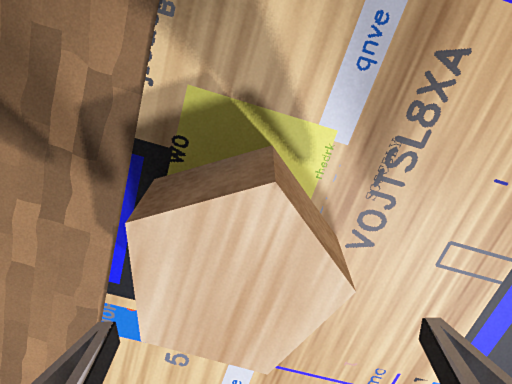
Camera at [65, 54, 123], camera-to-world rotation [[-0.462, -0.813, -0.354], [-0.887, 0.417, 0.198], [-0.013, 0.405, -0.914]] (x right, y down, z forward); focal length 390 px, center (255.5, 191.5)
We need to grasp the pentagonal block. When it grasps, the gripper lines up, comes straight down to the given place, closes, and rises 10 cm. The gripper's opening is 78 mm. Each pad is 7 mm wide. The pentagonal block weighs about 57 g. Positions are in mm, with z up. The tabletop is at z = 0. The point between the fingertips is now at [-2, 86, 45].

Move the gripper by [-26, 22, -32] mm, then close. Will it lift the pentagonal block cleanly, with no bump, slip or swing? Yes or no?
No
